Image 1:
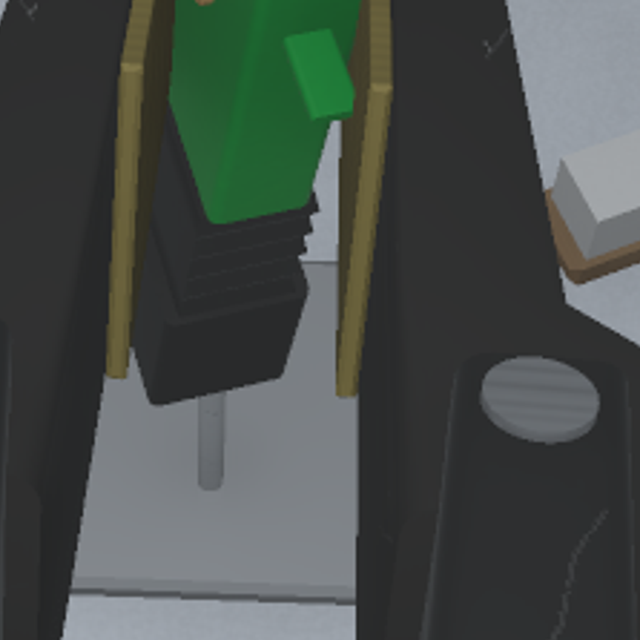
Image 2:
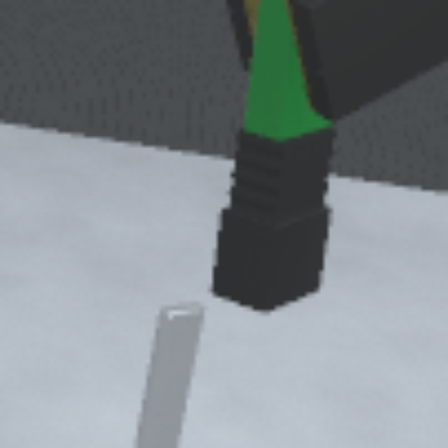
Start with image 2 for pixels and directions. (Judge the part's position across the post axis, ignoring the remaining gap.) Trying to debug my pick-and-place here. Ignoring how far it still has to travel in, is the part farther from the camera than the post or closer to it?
Farther
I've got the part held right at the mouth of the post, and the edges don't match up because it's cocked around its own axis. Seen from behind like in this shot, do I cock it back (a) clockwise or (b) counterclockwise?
a
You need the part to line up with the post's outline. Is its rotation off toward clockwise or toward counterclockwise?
It's off toward counterclockwise.
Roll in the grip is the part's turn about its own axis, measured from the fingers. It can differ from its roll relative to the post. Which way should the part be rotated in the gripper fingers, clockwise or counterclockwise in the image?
Clockwise
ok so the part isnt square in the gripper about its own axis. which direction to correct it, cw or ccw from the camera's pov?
cw
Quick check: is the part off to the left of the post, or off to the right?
It's off to the right.
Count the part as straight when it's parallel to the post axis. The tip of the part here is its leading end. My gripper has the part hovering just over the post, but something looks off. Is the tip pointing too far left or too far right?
Too far right.
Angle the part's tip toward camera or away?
away
